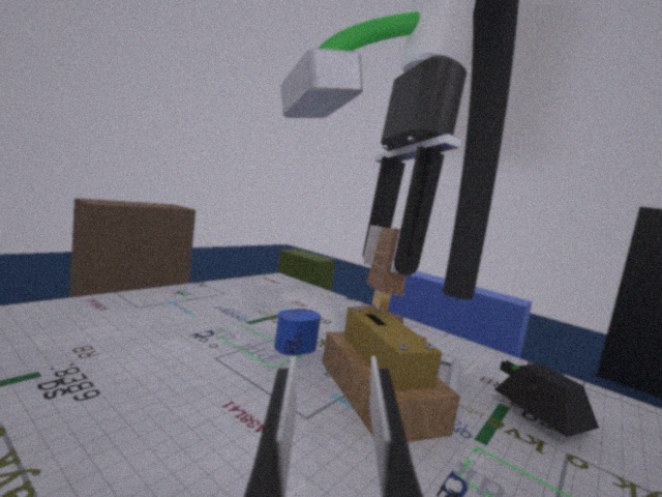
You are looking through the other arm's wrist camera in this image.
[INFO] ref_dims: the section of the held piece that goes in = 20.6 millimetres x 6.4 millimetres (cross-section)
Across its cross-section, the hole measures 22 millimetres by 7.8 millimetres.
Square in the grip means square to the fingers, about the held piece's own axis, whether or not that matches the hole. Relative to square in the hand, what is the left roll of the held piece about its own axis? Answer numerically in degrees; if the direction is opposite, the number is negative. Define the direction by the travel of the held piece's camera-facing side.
15.1
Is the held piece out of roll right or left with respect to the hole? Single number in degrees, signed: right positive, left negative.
-15.1
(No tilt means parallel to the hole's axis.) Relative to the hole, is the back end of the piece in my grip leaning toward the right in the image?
Yes
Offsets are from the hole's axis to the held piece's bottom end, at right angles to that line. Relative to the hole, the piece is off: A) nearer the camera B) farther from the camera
B
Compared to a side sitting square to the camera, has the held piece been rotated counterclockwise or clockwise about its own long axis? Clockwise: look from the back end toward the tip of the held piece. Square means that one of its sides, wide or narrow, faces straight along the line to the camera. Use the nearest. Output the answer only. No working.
counterclockwise
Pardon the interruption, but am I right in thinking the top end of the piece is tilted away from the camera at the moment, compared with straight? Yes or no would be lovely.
Yes
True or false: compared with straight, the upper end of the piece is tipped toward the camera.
False
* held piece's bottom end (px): (379, 306)
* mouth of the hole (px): (375, 319)
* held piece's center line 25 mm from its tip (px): (386, 273)
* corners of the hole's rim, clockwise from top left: (363, 313), (373, 314), (388, 325), (378, 325)
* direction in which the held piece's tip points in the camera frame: [-0.21, 0.98, 0.00]
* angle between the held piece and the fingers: 0.0°
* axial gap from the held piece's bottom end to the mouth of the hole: 6.1 mm
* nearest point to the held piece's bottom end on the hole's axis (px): (377, 311)
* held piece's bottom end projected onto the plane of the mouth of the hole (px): (378, 314)
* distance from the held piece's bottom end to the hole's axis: 11.9 mm
